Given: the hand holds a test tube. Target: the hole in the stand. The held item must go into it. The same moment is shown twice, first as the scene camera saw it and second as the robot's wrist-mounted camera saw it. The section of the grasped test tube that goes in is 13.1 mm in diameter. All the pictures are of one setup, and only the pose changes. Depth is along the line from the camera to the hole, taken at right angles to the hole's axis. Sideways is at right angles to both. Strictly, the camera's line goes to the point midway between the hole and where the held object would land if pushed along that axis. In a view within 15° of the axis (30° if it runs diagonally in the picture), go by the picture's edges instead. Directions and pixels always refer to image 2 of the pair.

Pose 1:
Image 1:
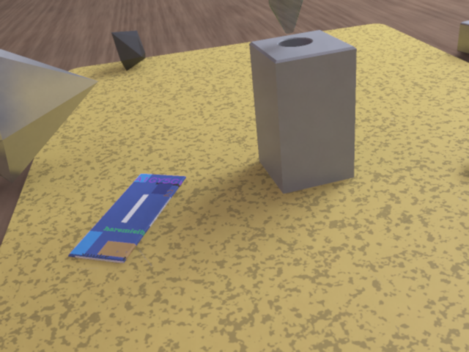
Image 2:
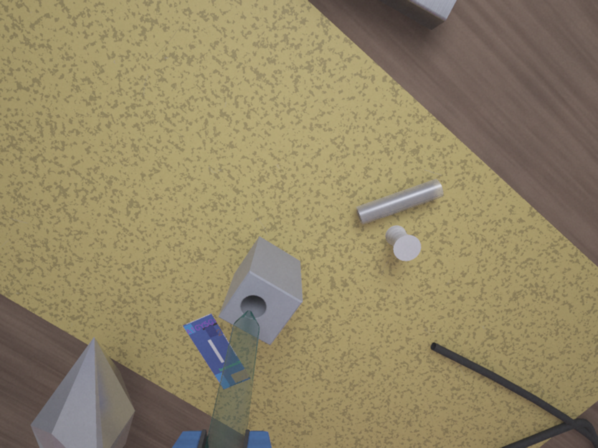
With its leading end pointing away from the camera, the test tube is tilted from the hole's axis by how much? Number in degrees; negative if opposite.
-7

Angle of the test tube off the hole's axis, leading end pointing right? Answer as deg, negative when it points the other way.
-2

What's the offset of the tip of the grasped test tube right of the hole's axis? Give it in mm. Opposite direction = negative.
-1.6

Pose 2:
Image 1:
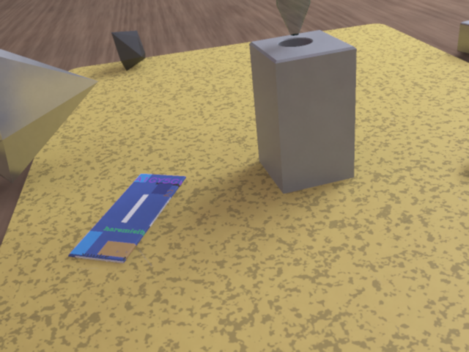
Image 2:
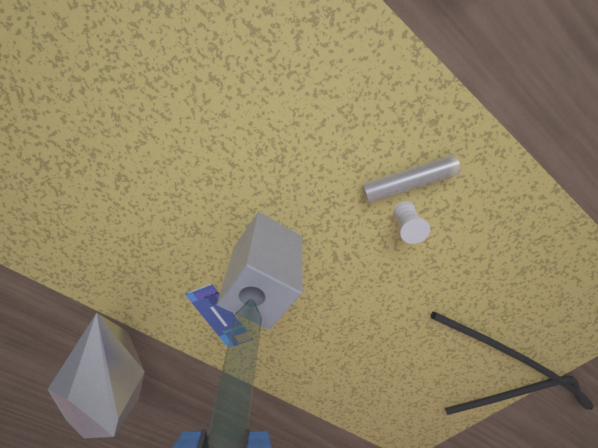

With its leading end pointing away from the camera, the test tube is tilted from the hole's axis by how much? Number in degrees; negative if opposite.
0

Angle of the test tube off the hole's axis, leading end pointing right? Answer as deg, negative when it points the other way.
0

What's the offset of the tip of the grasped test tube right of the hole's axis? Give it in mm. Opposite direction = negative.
0.0

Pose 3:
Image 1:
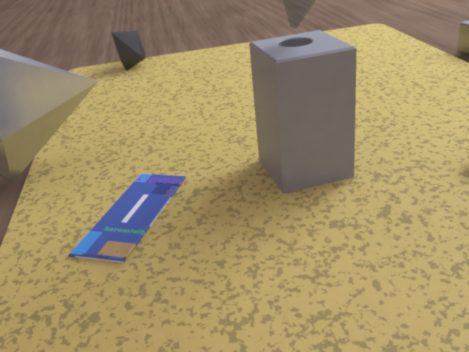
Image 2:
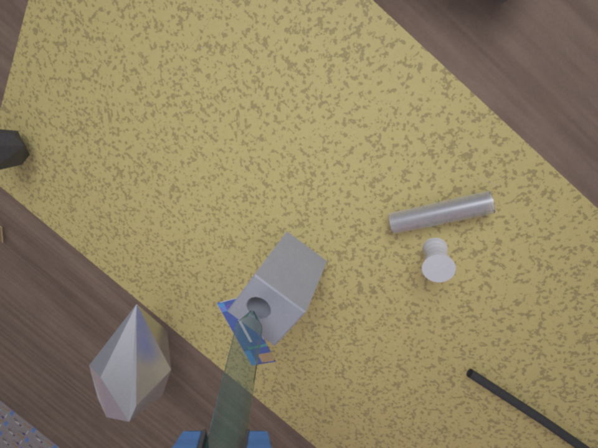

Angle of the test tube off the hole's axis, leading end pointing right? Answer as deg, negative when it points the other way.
-14

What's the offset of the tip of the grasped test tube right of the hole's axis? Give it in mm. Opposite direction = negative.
-1.5

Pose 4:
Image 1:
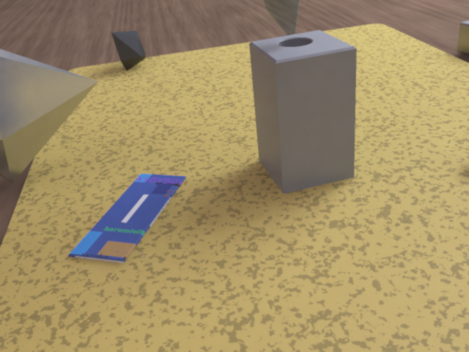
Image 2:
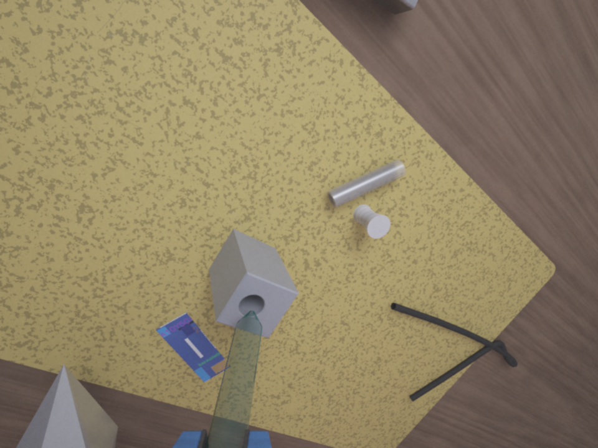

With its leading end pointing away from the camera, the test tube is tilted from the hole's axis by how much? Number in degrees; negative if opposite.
3

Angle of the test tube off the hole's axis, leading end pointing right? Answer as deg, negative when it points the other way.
17

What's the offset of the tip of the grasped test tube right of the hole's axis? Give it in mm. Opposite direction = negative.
-0.8

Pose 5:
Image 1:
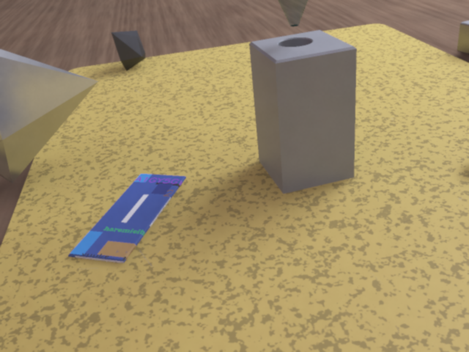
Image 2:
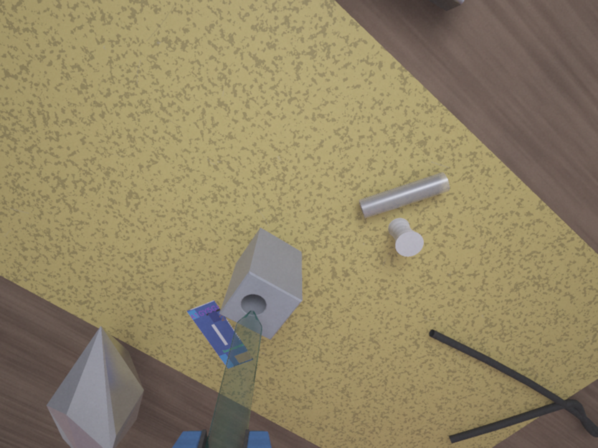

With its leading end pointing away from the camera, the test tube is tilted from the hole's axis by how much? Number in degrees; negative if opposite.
0

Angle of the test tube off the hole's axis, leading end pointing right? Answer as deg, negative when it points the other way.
0

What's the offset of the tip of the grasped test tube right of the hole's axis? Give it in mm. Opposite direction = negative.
0.0
